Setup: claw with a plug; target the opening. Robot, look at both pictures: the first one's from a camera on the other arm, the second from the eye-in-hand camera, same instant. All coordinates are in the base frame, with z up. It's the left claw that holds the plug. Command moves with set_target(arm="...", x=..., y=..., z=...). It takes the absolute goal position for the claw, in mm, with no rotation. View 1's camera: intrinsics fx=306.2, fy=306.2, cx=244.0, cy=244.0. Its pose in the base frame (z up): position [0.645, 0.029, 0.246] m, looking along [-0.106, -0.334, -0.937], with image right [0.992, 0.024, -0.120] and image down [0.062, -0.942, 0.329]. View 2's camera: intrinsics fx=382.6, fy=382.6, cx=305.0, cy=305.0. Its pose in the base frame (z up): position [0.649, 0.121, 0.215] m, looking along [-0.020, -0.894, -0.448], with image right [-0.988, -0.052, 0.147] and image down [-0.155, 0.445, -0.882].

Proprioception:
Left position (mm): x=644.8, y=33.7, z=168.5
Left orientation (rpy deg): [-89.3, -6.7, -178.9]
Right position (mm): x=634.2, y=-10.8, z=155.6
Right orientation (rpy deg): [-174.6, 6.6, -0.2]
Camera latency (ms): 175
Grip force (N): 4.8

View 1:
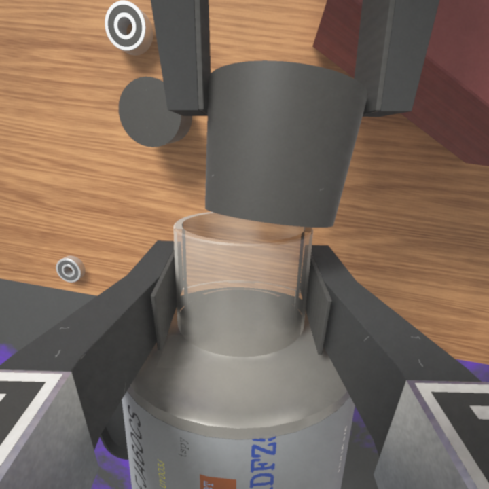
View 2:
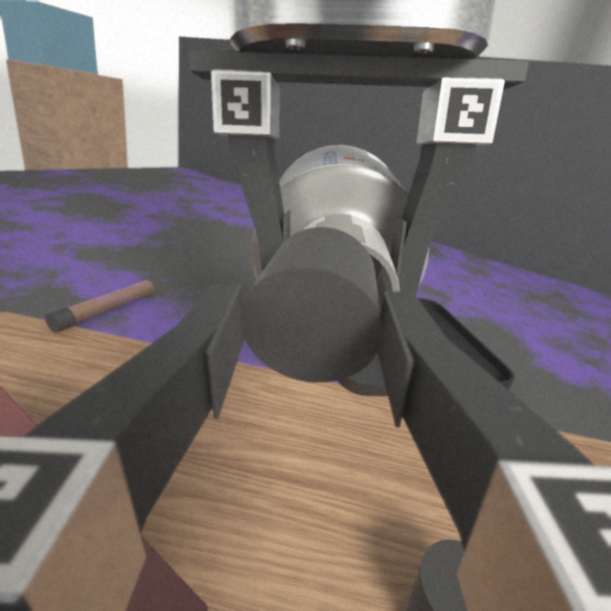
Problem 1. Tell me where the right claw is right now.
x=634.2, y=-10.8, z=155.6
